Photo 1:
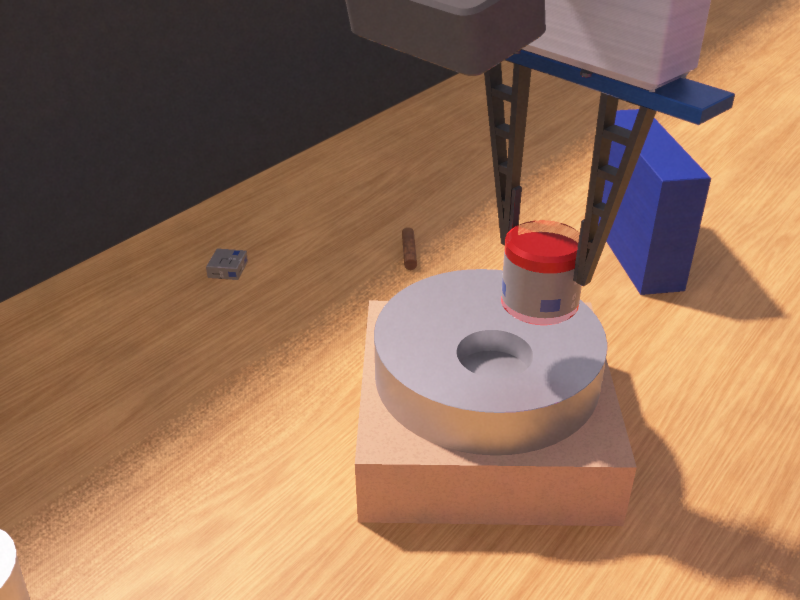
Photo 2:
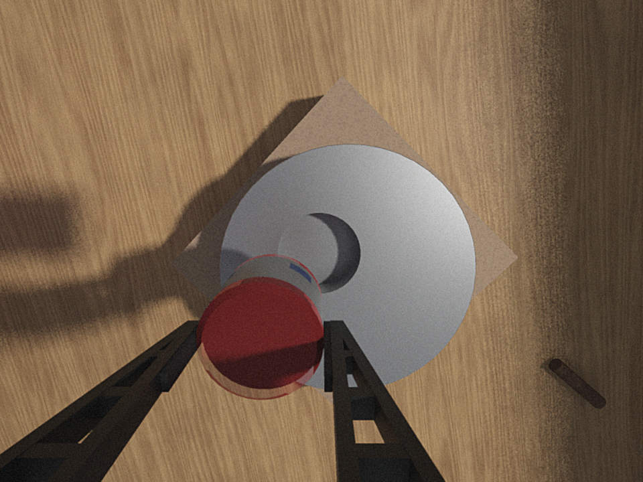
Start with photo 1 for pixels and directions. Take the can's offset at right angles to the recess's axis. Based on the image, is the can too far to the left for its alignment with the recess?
No

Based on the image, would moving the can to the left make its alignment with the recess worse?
No

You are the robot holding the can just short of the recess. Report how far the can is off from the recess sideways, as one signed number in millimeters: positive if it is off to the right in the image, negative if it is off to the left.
+19 mm

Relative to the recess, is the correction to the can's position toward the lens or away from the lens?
Away from the lens

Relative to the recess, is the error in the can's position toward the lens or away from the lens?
Toward the lens

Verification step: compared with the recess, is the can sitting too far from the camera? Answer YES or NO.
NO
